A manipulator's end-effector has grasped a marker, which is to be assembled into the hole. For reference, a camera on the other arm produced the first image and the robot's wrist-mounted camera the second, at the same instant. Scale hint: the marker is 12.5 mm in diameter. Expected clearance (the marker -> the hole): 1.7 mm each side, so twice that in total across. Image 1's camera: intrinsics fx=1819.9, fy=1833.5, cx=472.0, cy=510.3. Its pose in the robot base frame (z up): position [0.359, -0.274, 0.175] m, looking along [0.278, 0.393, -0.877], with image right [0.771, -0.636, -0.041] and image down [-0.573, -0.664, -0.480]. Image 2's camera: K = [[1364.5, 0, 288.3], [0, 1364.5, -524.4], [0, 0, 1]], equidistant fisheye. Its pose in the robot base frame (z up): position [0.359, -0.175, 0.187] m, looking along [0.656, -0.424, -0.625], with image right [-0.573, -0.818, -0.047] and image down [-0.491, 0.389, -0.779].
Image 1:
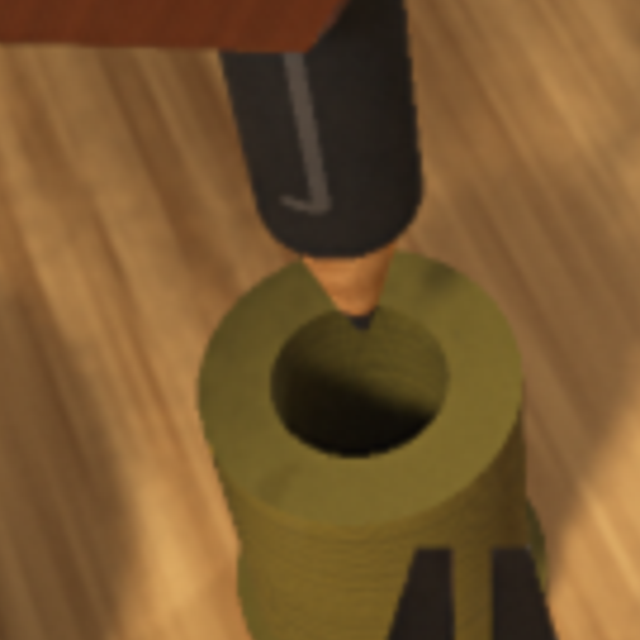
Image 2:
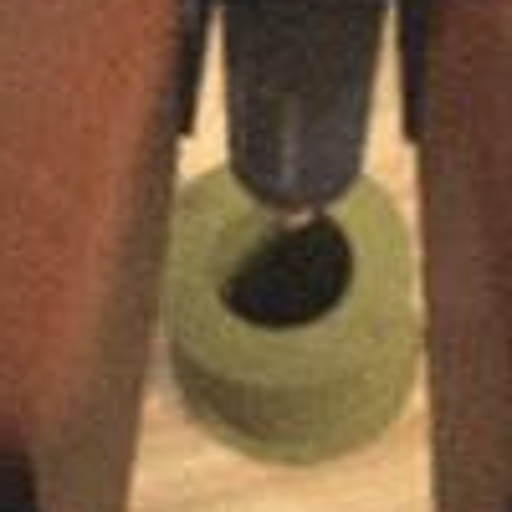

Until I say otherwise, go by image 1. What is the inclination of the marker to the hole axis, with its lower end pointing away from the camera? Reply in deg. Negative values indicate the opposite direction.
+3
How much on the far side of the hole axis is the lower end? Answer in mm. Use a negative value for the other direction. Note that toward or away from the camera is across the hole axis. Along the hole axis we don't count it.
-1.8
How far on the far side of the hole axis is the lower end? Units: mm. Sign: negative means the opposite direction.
-1.8
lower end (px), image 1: (362, 325)
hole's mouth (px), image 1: (359, 380)
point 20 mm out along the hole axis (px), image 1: (335, 241)
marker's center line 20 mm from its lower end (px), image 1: (338, 183)
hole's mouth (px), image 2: (281, 264)
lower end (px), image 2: (292, 222)
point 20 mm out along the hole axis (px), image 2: (270, 201)
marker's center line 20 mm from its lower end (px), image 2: (296, 148)
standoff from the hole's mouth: 10.6 mm
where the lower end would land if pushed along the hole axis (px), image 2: (297, 253)
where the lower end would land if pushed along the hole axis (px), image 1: (374, 394)
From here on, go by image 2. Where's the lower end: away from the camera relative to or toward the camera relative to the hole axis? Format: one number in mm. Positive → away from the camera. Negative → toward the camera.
+1.0
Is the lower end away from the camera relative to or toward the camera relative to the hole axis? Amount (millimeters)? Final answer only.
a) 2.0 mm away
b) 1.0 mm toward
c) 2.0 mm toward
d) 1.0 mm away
d
